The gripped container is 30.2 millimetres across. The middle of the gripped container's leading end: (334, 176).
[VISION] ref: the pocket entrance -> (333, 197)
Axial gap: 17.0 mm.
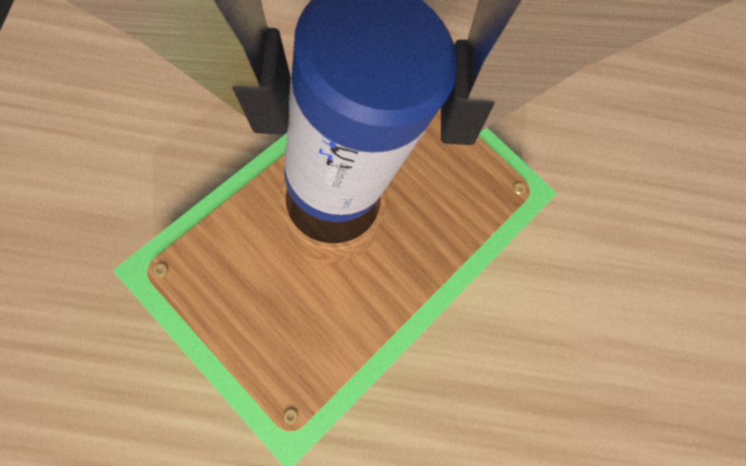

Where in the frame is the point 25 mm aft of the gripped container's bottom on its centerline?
(346, 141)
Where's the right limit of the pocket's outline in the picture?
(380, 198)
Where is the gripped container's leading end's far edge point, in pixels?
(334, 137)
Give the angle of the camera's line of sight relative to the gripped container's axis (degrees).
22
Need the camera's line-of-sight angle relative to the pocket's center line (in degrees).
19
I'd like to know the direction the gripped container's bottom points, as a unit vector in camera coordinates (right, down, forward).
[-0.22, 0.26, 0.94]
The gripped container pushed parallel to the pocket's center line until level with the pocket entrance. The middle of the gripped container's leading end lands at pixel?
(333, 195)
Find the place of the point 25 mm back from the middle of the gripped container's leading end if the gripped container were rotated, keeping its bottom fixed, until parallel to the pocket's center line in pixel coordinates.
(334, 139)
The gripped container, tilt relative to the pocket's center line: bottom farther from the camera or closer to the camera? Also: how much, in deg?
1° farther
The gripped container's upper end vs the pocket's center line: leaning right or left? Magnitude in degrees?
7° right
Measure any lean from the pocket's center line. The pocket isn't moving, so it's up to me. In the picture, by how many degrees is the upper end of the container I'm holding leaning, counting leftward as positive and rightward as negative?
-7°
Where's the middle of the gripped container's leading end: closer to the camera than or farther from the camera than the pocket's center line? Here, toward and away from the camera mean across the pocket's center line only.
Farther
